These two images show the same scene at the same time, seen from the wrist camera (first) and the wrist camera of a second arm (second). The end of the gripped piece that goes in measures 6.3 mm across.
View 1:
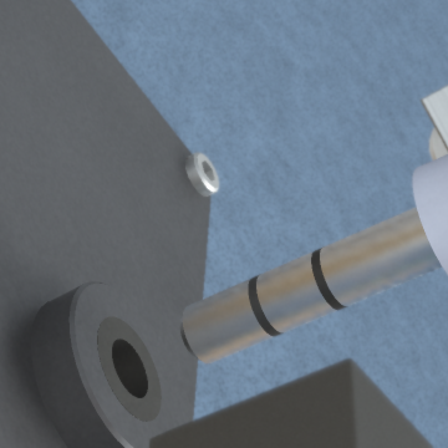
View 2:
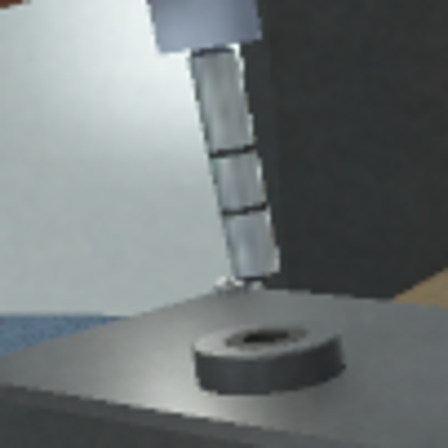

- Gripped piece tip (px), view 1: (192, 337)
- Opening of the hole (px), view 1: (129, 368)
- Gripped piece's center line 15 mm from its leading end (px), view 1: (314, 285)
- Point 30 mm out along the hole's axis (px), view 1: (373, 247)
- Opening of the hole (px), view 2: (266, 337)
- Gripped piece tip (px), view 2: (258, 279)
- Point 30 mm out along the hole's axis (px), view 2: (233, 109)
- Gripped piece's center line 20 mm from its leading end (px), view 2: (226, 126)
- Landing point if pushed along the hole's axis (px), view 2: (266, 337)
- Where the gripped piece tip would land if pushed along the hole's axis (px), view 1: (129, 368)
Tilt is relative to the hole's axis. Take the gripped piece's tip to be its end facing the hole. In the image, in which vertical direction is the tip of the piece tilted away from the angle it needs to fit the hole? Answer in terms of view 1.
Up
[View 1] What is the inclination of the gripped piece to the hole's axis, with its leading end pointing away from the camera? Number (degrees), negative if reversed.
3
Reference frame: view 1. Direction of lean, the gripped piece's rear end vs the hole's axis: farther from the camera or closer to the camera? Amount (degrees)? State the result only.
3° closer
